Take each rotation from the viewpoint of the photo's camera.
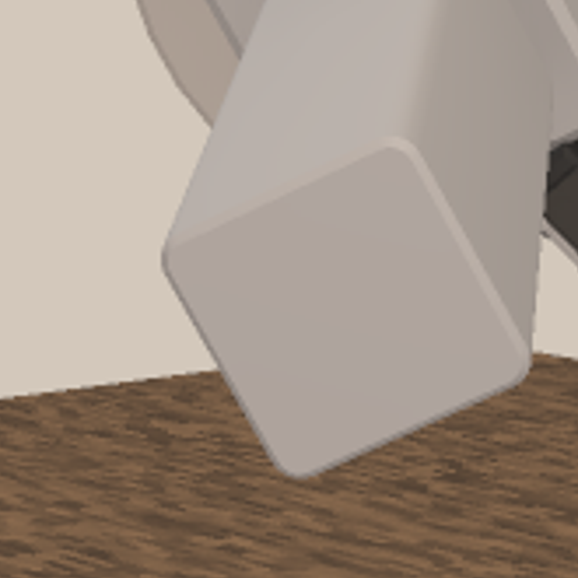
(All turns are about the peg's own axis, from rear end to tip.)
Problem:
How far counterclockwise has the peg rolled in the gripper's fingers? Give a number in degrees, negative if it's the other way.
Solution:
-16
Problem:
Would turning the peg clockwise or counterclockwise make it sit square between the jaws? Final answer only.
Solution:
Counterclockwise
